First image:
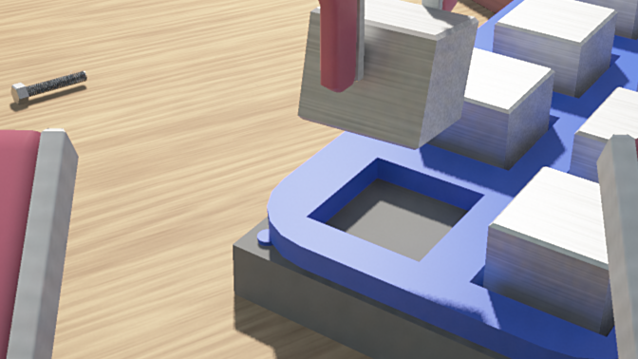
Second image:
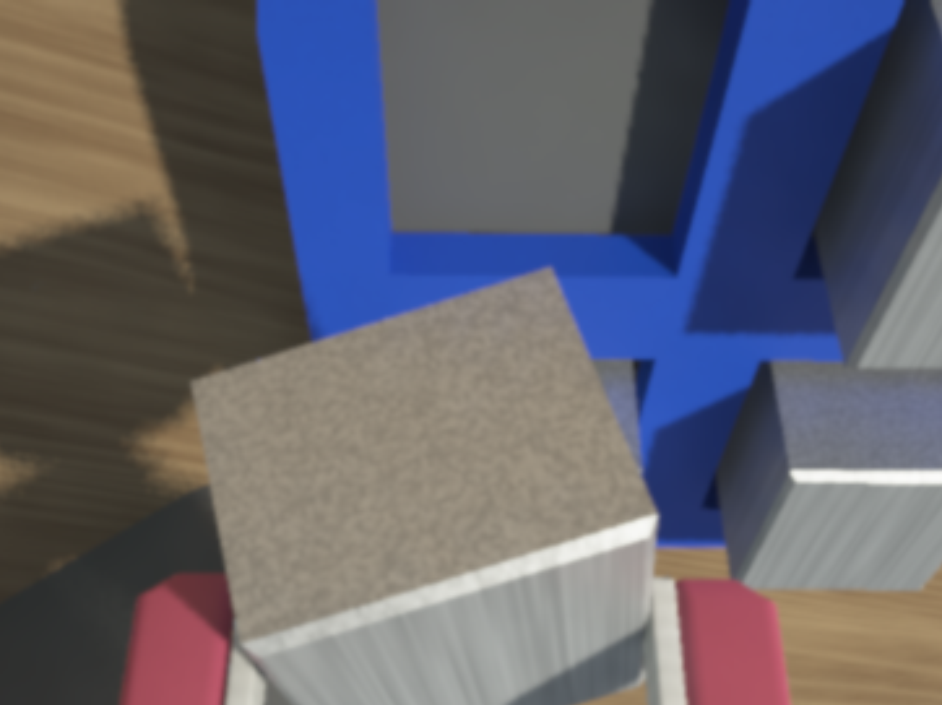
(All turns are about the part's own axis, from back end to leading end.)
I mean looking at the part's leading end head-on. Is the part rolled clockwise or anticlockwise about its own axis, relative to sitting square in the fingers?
Clockwise
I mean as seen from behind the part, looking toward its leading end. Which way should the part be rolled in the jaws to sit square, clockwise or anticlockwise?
Clockwise
